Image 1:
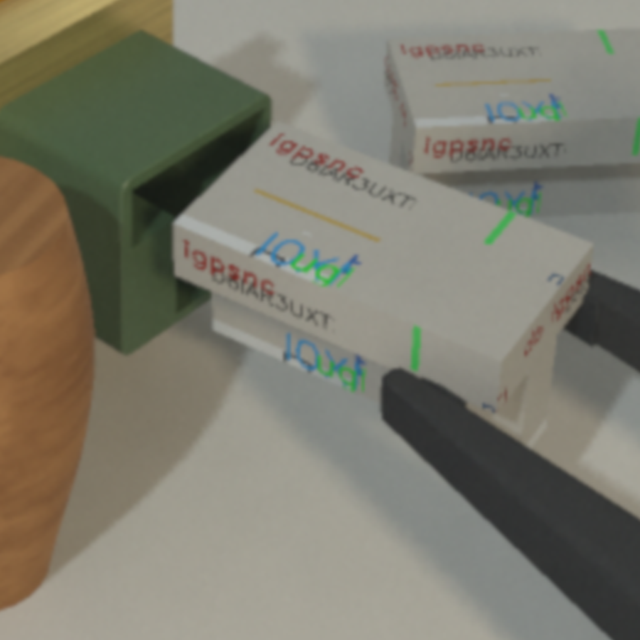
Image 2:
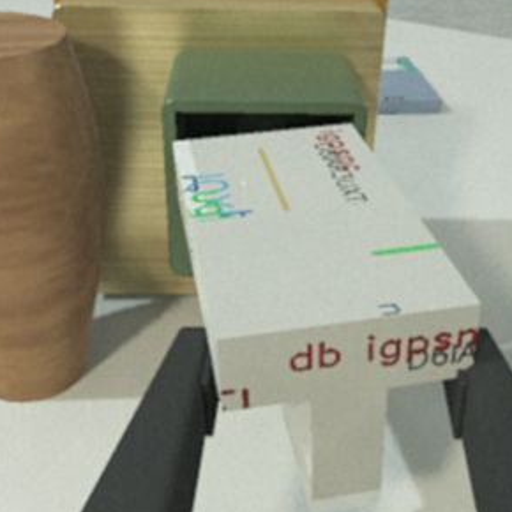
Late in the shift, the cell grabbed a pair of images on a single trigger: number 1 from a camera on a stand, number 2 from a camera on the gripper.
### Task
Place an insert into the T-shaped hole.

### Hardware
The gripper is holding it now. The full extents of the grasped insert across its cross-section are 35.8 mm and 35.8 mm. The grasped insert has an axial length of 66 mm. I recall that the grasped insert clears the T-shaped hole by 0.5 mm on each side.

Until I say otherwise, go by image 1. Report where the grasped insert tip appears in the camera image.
[227, 243]
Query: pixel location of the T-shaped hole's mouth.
[198, 225]
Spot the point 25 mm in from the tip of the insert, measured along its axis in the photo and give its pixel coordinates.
[340, 291]
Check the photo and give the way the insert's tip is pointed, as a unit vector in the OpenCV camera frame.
[-0.84, -0.33, 0.42]
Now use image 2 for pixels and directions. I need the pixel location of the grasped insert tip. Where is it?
[266, 213]
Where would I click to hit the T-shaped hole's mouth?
[263, 195]
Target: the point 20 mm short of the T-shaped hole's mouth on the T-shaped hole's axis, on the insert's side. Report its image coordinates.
[265, 239]
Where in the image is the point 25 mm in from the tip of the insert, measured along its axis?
[290, 274]
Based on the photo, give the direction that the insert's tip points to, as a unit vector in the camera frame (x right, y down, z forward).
[-0.19, -0.56, 0.81]
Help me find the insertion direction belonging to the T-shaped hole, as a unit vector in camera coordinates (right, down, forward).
[-0.03, -0.56, 0.83]
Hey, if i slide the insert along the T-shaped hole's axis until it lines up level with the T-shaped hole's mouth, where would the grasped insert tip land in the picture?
[266, 198]
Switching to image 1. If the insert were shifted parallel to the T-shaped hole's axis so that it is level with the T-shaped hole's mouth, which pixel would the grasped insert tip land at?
[200, 228]
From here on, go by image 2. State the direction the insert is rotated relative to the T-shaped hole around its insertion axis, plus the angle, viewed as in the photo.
counterclockwise, 3°
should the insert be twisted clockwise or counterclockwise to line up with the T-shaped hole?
clockwise
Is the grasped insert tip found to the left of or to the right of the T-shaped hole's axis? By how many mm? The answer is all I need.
right, 0.5 mm
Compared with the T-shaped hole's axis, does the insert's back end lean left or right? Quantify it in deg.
right, 9°
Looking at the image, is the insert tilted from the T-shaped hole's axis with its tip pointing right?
no
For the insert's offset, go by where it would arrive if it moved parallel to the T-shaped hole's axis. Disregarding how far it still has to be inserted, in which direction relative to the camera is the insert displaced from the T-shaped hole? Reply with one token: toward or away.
away
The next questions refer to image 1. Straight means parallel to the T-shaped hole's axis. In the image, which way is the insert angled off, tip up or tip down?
Tip down
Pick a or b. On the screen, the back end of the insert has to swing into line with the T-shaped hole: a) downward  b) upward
a
